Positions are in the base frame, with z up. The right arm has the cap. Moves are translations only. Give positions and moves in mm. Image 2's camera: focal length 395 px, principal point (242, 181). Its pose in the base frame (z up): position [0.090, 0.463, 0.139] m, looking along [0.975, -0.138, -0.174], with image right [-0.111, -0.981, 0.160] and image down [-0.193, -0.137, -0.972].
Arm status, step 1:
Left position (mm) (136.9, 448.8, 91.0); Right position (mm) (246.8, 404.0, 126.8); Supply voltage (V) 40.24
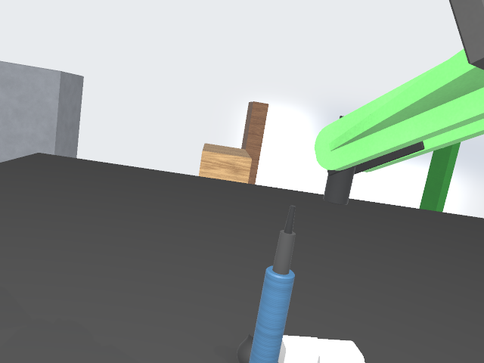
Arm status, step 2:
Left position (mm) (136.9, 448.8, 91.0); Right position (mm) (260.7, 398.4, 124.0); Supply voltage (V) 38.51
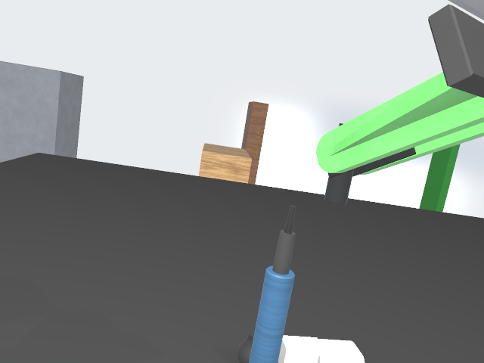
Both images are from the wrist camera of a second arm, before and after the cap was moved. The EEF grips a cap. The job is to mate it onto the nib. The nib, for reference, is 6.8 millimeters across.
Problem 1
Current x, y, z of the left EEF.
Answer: (136.9, 448.8, 91.0)
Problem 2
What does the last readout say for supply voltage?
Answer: 38.51 V
